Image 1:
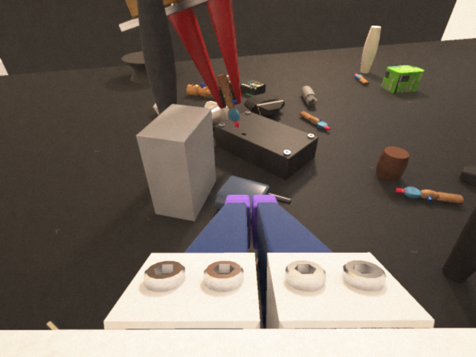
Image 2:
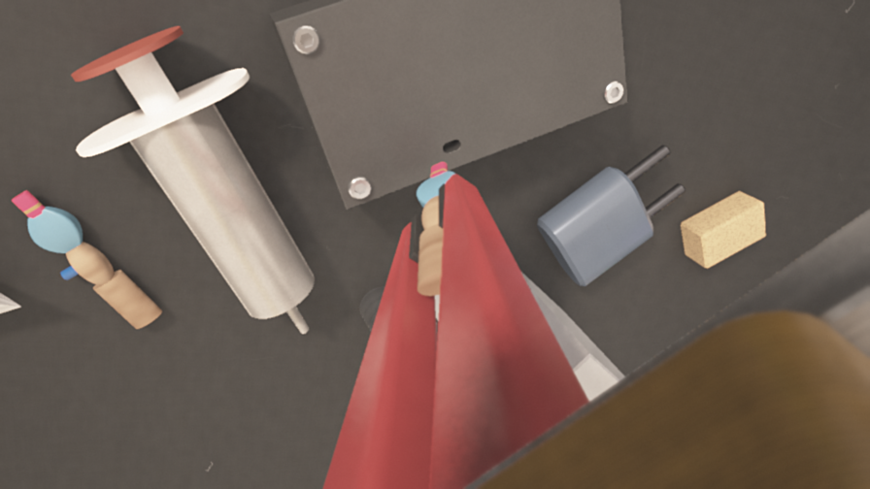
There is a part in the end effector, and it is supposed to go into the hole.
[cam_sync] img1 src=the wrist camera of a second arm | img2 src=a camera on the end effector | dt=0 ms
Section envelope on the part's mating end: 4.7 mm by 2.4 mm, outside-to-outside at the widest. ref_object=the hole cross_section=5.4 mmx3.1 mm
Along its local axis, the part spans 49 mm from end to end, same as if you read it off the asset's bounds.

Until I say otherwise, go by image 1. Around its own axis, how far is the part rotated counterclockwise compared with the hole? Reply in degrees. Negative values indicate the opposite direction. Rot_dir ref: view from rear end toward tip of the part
12
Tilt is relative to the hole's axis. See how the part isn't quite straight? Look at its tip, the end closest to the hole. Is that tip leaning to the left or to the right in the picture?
Right
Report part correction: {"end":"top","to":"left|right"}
{"end":"top","to":"right"}
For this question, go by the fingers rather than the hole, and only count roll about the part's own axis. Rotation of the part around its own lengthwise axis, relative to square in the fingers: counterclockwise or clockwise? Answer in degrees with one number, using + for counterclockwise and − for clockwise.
-27
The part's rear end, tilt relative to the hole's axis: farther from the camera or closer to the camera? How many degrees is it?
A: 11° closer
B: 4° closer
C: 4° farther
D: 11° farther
D
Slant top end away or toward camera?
toward
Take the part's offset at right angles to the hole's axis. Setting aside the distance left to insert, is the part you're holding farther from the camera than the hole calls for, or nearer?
Farther
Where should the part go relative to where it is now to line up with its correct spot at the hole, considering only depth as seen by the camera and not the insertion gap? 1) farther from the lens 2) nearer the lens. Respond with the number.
2
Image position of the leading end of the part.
[237, 127]
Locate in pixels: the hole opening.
[243, 134]
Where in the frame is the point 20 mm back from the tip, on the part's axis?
[231, 107]
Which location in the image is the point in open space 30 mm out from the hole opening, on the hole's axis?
[244, 104]
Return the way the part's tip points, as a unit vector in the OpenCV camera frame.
[0.28, 0.86, 0.42]
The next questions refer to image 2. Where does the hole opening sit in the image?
[451, 146]
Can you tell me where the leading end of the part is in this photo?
[439, 167]
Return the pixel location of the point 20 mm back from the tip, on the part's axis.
[439, 206]
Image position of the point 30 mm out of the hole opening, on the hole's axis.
[494, 183]
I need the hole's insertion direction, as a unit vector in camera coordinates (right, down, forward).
[-0.30, -0.44, 0.85]
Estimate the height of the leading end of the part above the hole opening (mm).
6.0
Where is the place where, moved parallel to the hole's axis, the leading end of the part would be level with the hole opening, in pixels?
[432, 160]
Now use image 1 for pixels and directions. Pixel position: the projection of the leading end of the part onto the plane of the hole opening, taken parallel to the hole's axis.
[237, 132]
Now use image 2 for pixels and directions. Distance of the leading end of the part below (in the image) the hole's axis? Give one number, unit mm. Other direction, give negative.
3.5
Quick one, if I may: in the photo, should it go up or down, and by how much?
Up, 3.5 mm
